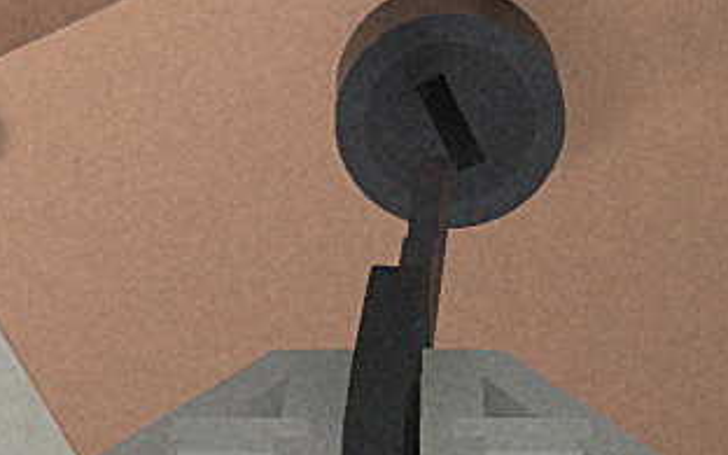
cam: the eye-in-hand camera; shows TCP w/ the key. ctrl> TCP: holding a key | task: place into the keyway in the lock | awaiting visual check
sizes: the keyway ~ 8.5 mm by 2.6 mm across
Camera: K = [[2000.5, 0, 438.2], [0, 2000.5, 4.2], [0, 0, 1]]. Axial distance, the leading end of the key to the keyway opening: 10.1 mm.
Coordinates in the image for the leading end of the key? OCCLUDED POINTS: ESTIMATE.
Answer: (435, 170)

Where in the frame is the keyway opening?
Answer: (450, 123)

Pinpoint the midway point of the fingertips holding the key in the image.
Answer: (388, 434)

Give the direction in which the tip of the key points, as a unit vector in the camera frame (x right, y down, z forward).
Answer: [0.06, -0.38, 0.92]

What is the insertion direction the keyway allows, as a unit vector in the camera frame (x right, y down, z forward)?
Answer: [-0.03, -0.32, 0.95]

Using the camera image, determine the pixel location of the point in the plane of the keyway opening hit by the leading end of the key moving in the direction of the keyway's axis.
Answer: (432, 122)

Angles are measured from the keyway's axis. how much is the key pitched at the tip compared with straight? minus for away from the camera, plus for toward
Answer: +3°

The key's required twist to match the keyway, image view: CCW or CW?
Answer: CCW

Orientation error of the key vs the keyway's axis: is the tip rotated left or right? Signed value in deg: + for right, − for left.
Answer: 6

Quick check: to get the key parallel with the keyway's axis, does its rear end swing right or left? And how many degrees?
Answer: Right, 6°
